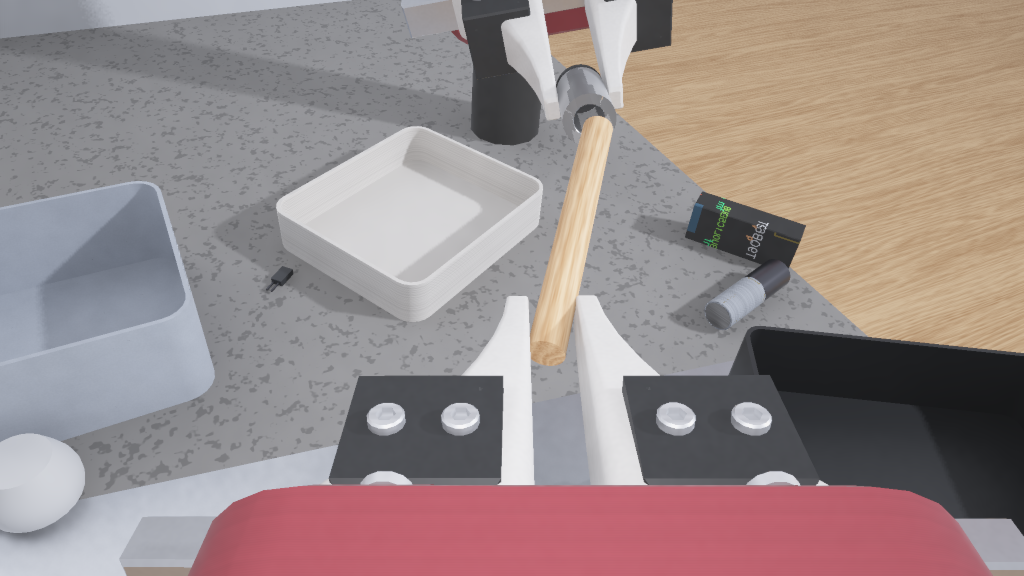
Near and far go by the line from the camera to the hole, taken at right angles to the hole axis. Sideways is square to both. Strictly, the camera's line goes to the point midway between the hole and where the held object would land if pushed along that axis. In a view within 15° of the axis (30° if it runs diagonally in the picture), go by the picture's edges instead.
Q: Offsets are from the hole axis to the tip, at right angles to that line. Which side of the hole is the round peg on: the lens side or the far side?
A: the lens side
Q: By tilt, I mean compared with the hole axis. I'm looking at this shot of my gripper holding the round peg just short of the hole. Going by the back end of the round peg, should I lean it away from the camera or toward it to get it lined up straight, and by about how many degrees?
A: Toward the camera, 12°
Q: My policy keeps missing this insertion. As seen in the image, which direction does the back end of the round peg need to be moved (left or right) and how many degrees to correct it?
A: Right, 18 degrees
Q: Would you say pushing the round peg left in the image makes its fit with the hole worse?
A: No
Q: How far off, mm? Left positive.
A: -1 mm
